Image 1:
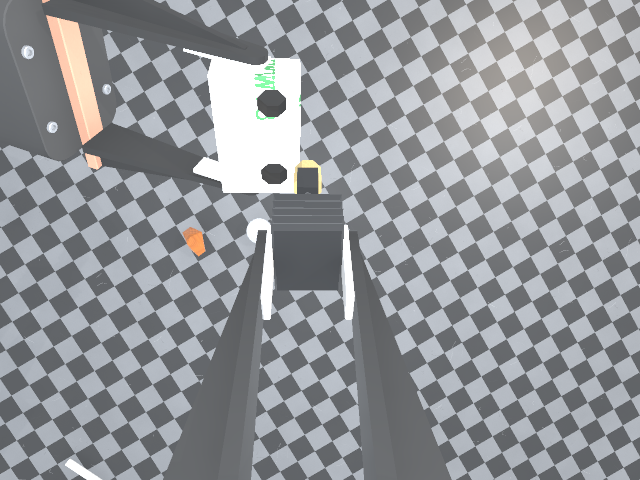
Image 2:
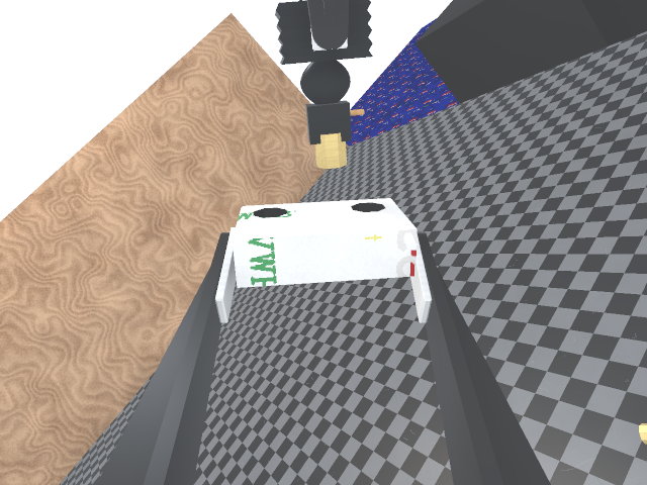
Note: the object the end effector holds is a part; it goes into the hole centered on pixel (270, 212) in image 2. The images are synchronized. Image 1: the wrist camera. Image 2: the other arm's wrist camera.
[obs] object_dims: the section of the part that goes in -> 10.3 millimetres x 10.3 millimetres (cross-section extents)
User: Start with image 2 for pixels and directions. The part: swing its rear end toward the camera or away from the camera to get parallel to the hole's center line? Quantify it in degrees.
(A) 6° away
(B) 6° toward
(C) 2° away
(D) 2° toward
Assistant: C

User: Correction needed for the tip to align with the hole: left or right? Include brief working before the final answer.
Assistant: Tip at [331, 165], hole at [270, 212]
Gap along the axis ≈ 12.2 mm
Pushed straight in, it lands at [332, 198]
Its miss has a component of 62.9 px right
Scale that way ≈ 2.89 px/mm
Offset = 62.9 / 2.89 = 21.8 mm
So: Left

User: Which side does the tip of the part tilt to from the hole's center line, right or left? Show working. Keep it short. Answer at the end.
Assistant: Tip at [331, 165]
30 mm back along its center line: [325, 75]
If it were straight, that would be at [329, 75]
The difference has a component of 4.3 px left
At about 3.02 px/mm, that's 4.3 / 3.02 = 1.4 mm
Its rear end leans asin(1.4 / 30) = 3° that way, so its tip points right
So: Right

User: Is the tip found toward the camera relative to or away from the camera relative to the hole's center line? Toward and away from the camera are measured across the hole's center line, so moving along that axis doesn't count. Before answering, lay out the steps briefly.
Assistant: Image 2: tip at [331, 165], hole at [270, 212]
Image 1: tip at [307, 170], hole at [271, 103]
Let g be the gap along the axis, d the offset away from image 2's camera, and s the offset to the right in image 2
s ≈ 21.8 mm
In image 2 it looks 15.2 mm out along the axis: 0.96 g + 0.28 d - 0.02 s = 15.2
In image 1 it looks 15.2 mm across the axis (right is positive): 1.0 d + 0.04 s = 15.2
Solving: g = 12.1 mm, d = 14.3 mm
So: Away
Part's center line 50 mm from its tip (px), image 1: [307, 258]
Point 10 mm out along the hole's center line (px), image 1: [271, 117]
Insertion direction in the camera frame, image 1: [-0.05, -0.70, 0.71]
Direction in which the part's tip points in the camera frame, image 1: [-0.02, -0.66, 0.75]
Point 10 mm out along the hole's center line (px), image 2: [267, 183]
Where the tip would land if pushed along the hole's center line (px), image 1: [306, 153]

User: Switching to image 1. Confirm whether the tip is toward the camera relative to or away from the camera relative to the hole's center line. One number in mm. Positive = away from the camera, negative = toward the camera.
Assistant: 22.2

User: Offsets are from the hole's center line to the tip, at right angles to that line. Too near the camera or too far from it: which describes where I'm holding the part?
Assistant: Too far from it.
